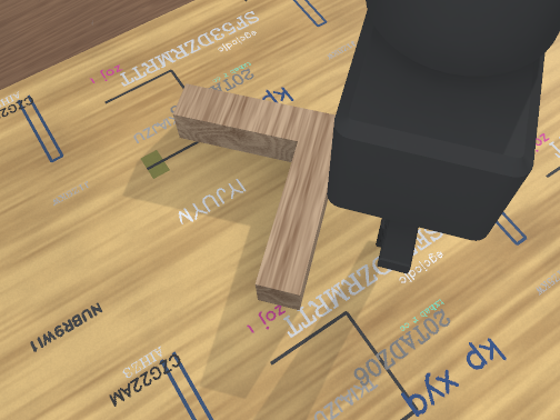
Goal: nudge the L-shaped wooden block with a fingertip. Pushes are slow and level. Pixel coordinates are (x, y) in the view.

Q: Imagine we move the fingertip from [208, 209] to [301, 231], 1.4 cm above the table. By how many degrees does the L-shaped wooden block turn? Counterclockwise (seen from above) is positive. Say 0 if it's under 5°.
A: 14
